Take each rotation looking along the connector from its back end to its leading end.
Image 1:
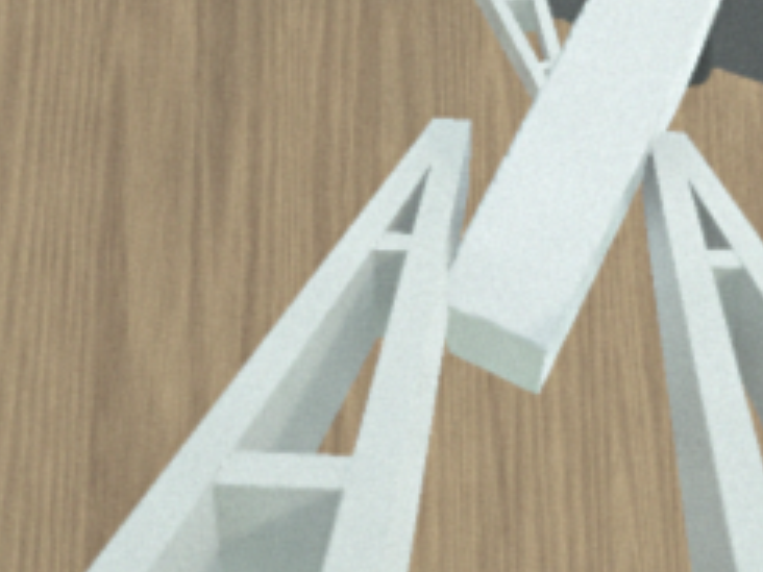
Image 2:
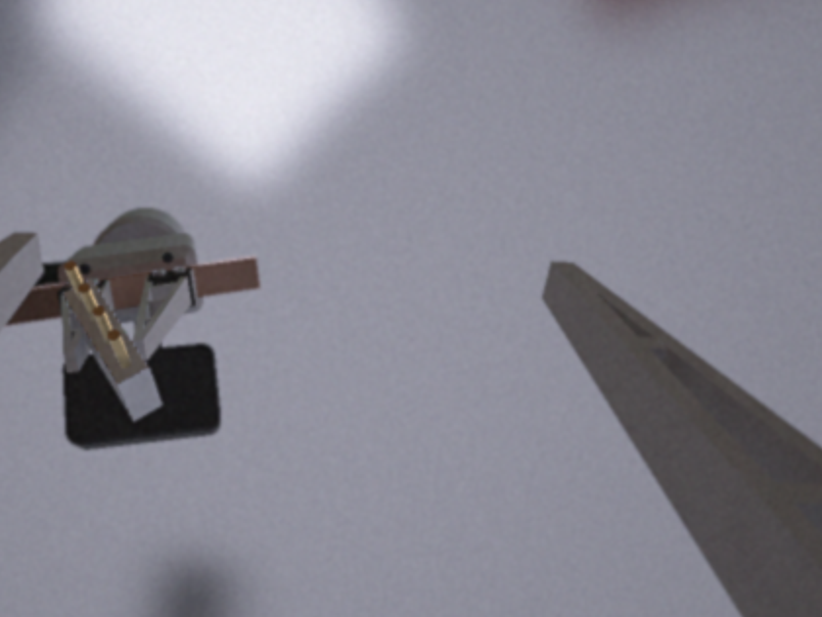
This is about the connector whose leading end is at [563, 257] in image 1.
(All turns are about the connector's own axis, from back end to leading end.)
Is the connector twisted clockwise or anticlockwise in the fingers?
clockwise
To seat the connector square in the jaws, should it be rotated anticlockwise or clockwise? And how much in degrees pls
anticlockwise, 23 degrees
